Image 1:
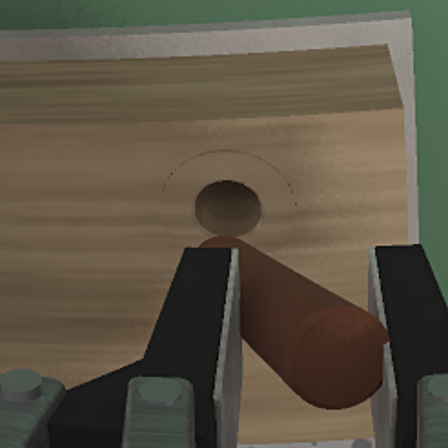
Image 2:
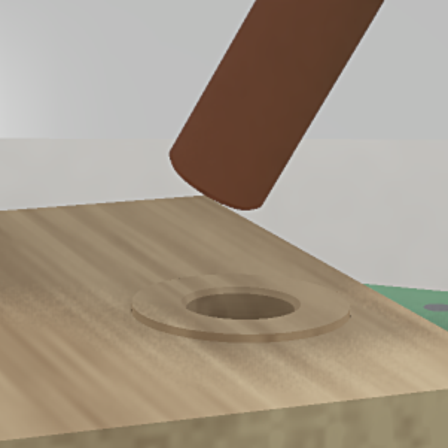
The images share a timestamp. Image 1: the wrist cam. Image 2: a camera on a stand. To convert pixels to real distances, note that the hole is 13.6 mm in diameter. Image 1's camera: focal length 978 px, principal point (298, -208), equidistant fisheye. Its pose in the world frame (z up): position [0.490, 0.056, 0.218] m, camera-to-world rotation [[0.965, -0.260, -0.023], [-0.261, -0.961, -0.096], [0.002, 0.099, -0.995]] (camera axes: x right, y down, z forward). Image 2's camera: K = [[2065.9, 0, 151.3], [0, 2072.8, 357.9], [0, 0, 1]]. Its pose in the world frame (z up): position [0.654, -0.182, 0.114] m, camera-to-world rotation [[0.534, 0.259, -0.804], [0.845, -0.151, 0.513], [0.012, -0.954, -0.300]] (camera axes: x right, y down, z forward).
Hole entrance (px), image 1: (227, 211)
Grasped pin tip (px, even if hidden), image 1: (222, 268)
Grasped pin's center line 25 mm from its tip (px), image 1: (250, 290)
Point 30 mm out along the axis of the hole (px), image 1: (216, 294)
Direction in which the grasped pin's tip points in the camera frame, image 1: [-0.25, 0.32, 0.91]
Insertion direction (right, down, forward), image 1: [0.00, -0.10, 1.00]
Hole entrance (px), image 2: (240, 302)
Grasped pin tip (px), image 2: (212, 183)
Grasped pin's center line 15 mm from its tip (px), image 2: (273, 79)
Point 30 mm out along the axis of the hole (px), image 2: (246, 62)
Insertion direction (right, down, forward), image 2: [-0.01, 0.95, 0.30]
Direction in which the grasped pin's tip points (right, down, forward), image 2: [-0.47, 0.80, 0.37]
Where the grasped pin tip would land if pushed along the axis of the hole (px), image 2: (210, 304)
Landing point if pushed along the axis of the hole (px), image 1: (228, 227)

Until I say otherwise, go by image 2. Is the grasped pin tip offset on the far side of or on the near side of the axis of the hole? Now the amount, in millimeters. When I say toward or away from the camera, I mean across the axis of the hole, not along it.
Near side, 1.3 mm

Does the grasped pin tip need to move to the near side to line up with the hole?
No

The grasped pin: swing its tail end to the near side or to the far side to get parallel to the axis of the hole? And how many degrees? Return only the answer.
Far side, 6°

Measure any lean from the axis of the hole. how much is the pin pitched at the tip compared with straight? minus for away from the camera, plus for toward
-6°

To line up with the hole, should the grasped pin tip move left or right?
Right

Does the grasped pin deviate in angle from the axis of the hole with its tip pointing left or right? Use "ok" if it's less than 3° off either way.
Left
